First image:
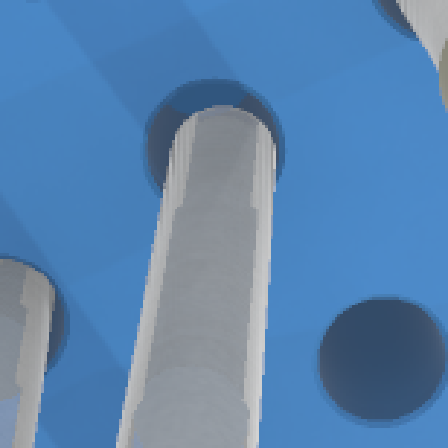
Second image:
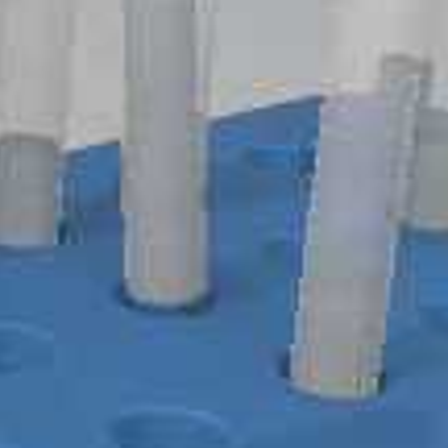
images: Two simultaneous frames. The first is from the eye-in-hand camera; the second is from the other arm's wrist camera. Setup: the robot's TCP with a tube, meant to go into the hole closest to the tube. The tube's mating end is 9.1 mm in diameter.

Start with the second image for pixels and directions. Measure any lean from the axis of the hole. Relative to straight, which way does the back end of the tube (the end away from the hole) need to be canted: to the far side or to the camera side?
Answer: Camera side
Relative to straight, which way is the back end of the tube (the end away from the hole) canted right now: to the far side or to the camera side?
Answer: Far side
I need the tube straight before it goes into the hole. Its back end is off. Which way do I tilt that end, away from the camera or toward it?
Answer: Toward the camera.
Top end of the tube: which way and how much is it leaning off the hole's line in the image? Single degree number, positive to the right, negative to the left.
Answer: -7°
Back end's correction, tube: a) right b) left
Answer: a
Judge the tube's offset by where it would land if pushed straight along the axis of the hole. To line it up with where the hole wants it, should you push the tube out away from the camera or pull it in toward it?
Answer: Push out
